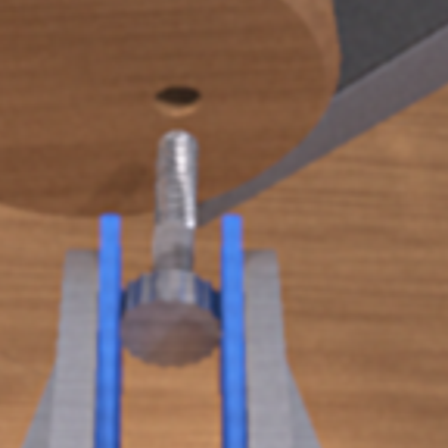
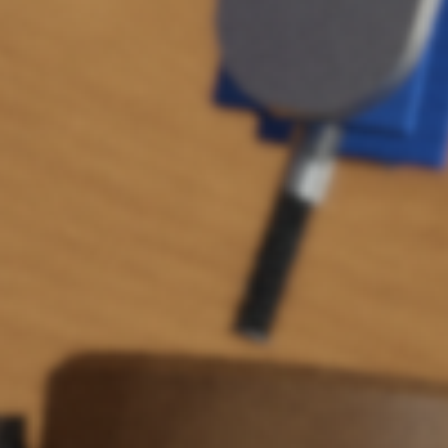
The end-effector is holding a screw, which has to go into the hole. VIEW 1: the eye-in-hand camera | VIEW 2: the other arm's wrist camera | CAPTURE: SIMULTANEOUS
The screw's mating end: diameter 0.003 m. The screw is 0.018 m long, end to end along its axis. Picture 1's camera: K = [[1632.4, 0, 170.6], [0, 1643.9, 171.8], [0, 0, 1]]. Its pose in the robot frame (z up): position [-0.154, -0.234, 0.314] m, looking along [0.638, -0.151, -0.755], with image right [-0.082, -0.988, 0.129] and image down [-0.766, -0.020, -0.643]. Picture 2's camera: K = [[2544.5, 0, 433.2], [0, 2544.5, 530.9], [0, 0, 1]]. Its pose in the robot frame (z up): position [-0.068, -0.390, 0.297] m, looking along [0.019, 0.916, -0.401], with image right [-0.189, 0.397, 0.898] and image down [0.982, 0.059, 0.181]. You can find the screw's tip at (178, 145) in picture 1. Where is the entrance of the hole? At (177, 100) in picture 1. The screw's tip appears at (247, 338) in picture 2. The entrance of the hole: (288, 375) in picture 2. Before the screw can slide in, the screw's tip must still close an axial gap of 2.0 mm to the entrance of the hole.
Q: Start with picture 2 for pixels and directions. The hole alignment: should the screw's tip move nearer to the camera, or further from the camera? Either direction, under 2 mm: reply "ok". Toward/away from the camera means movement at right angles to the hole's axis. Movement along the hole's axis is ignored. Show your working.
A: Picture 2: tip at (247, 338), hole at (288, 375)
Picture 1: tip at (178, 145), hole at (177, 100)
Let g be the gap along the axis, d the offset away from picture 2's camera, and s the offset to the right in picture 2
s ≈ -2.7 mm
In picture 2 it looks 2.0 mm out along the axis: 1.0 g - 0.07 d = 2.0
In picture 1 it looks -0.3 mm across the axis (right is positive): -0.96 d - 0.29 s = -0.3
Solving: g = 2.1 mm, d = 1.1 mm
Final answer: ok
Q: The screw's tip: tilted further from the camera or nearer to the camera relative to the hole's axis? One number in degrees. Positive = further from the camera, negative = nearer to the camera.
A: -2
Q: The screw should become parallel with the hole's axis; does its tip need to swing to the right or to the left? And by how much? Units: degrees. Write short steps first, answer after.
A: Tip at (247, 338)
10 mm back along its center line: (300, 184)
If it were straight, that would be at (265, 175)
The difference has a component of 36.0 px to the right
At about 16.43 px/mm, that's 36.0 / 16.43 = 2.2 mm
Its back end leans asin(2.2 / 10) = 13° that way, so its tip points to the left
Final answer: 13 degrees right
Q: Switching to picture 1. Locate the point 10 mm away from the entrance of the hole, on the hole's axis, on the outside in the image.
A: (187, 214)
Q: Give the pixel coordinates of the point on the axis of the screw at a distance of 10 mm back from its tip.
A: (173, 244)
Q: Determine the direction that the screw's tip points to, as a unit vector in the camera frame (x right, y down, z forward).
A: [0.04, -0.70, 0.72]
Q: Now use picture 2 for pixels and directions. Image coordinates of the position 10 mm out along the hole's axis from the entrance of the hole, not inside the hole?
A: (305, 211)
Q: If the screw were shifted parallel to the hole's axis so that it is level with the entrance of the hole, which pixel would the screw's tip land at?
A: (244, 371)
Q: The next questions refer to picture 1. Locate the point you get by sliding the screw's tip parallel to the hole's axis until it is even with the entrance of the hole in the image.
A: (176, 123)
